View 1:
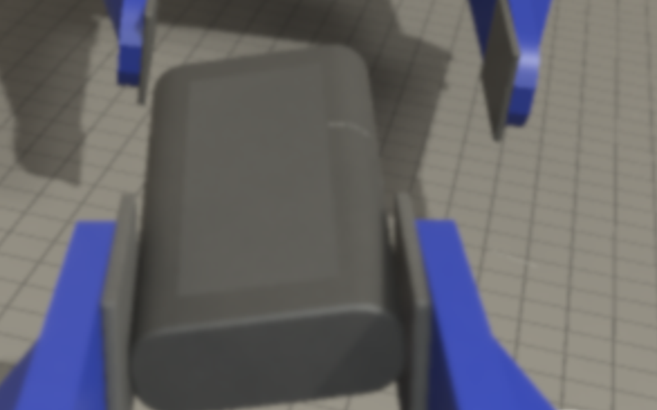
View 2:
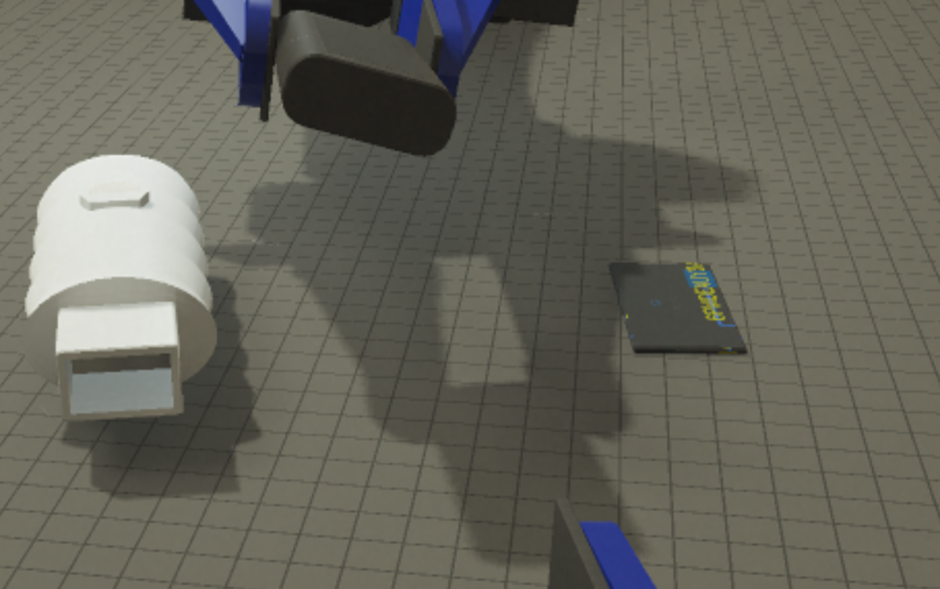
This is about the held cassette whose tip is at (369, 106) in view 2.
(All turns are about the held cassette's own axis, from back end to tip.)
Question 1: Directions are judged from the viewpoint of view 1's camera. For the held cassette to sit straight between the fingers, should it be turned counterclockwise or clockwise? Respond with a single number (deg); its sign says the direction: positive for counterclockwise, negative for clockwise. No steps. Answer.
-8
